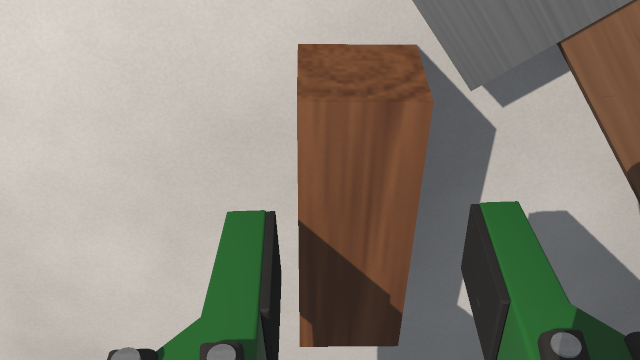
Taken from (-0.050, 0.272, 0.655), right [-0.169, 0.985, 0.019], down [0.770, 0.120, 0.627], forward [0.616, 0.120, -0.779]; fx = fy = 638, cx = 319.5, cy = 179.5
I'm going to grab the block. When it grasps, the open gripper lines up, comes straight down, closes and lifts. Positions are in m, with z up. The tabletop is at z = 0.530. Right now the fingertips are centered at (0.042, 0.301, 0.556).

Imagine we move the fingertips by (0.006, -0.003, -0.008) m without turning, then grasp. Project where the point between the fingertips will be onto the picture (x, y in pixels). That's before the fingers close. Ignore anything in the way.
(350, 230)

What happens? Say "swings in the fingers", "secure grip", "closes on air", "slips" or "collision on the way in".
secure grip

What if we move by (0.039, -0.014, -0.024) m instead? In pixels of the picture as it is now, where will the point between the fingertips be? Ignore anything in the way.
(284, 276)

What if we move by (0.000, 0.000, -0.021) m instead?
(364, 179)
